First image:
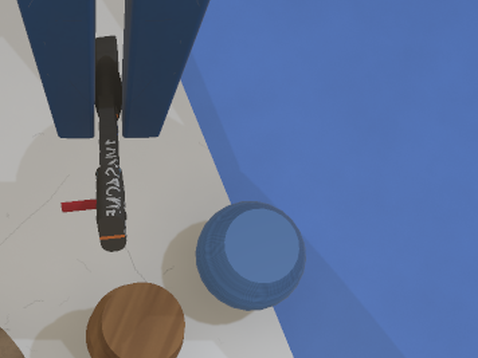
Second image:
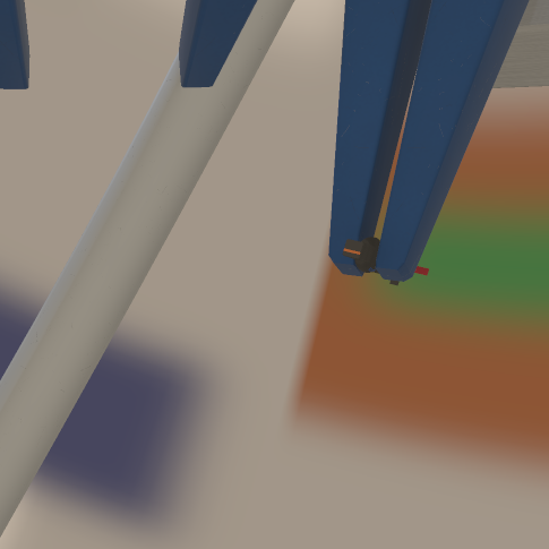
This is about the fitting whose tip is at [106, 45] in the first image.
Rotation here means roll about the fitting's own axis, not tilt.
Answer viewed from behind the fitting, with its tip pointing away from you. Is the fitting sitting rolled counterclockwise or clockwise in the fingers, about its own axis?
counterclockwise
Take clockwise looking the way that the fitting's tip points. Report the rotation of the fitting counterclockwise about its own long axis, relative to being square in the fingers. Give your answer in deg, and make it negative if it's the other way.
+8
